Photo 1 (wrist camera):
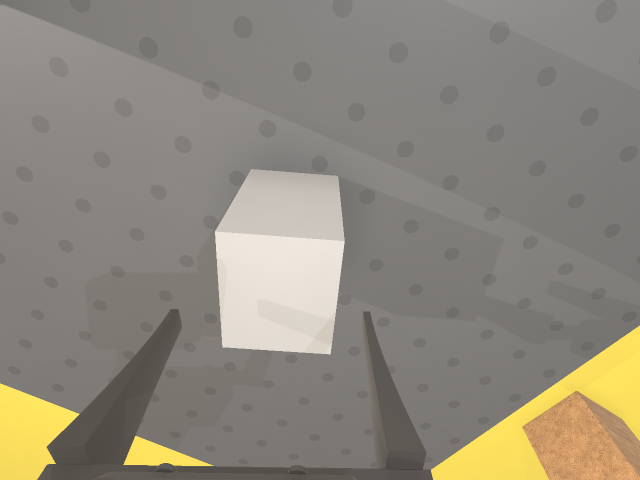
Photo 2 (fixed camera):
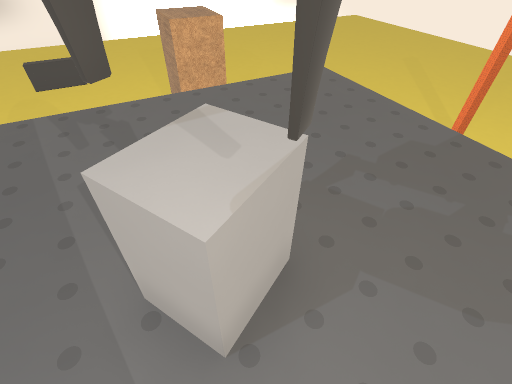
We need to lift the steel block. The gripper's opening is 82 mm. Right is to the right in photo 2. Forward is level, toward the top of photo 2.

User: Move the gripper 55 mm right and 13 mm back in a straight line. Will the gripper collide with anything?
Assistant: No
